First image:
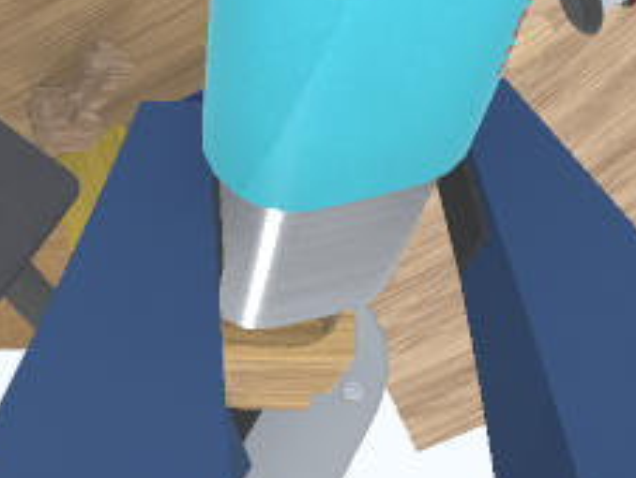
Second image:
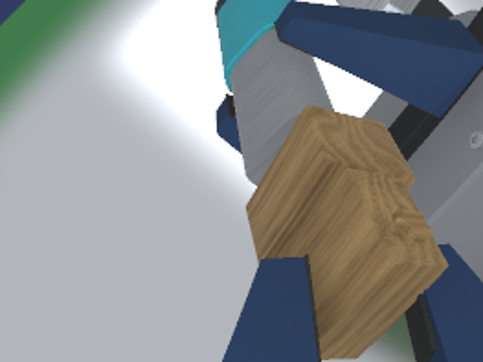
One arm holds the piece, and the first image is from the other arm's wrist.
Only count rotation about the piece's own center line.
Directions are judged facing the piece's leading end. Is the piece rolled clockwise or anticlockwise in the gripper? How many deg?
anticlockwise, 24 deg

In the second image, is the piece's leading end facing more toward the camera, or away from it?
away
